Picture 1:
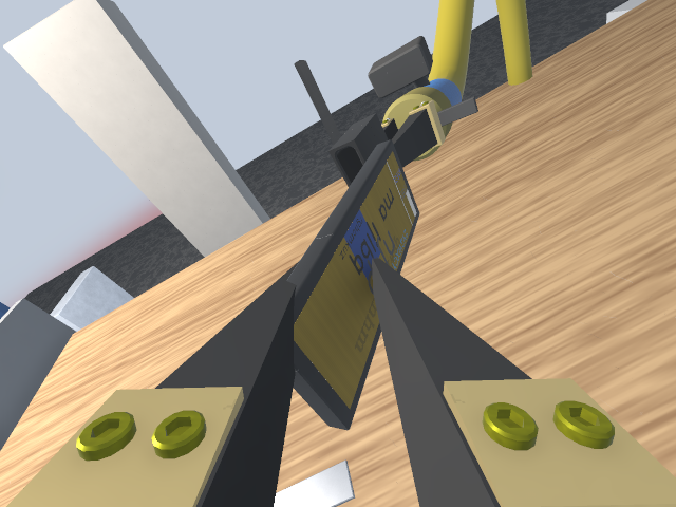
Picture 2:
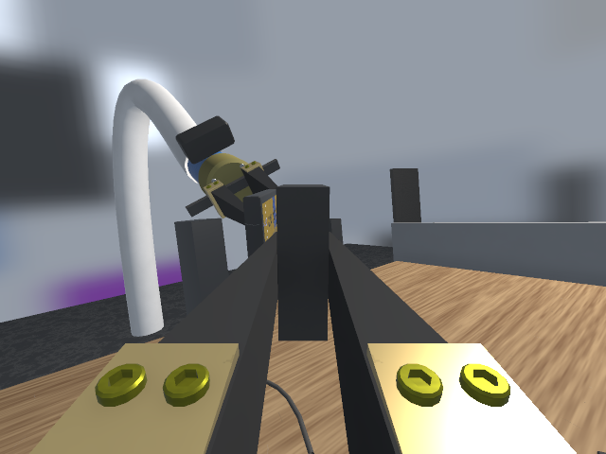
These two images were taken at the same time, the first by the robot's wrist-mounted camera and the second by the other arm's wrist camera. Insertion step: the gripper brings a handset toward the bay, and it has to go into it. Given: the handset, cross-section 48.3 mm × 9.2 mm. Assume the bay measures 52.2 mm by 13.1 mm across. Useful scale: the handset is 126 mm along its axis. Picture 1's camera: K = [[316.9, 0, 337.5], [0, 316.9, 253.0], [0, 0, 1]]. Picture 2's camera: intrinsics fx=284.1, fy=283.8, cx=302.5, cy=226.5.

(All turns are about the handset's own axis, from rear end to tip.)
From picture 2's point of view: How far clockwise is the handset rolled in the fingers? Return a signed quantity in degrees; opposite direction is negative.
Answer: 27
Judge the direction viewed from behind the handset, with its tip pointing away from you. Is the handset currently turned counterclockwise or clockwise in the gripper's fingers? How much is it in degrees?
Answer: counterclockwise, 27°
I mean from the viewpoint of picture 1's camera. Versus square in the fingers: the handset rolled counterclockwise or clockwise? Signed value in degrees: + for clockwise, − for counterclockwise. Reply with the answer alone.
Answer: -27
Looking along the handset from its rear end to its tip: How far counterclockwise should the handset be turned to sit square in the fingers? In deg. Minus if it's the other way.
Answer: -27
